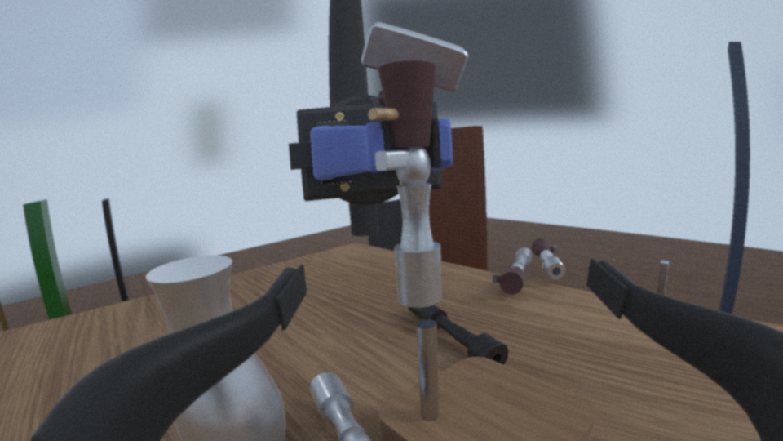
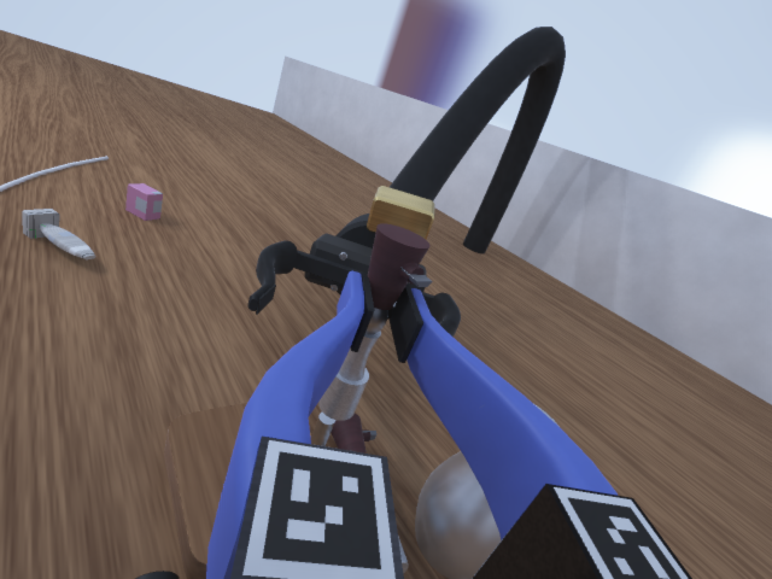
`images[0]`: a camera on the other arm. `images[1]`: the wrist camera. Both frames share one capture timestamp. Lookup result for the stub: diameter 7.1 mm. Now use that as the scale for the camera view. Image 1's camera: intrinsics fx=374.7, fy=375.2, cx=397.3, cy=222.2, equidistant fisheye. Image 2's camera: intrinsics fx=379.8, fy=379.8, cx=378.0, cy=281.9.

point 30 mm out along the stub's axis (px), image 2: x=349, y=361
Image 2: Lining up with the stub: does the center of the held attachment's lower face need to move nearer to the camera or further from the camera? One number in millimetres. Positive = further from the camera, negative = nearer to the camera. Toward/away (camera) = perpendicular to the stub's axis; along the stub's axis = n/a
1.5
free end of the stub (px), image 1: x=426, y=324
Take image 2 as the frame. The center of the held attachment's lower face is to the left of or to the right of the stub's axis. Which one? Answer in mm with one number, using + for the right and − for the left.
1.8
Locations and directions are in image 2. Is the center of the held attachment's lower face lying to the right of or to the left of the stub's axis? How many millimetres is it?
1.8 mm right
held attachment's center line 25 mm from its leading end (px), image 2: x=356, y=357
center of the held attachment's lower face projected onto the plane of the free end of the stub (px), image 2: x=330, y=422
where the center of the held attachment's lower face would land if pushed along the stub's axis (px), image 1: x=421, y=322
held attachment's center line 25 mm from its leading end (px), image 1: x=416, y=225
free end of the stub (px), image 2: x=327, y=417
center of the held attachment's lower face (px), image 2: x=336, y=406
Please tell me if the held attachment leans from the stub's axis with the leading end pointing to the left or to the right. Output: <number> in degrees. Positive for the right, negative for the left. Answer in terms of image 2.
0
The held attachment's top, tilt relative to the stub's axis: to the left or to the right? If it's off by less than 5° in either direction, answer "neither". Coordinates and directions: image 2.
neither
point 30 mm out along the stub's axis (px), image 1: x=421, y=238
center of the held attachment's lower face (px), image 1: x=419, y=299
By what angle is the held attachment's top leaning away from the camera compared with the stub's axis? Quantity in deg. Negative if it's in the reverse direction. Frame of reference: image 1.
0
